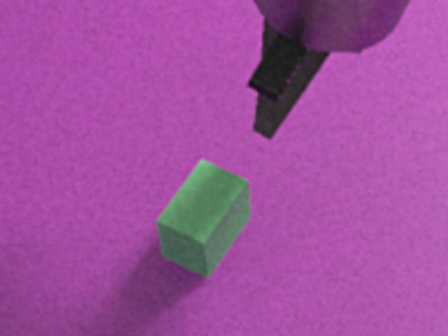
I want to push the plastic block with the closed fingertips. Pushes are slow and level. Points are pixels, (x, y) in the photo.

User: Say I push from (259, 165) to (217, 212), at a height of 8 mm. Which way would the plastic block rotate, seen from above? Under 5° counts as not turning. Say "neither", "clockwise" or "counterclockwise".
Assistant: neither
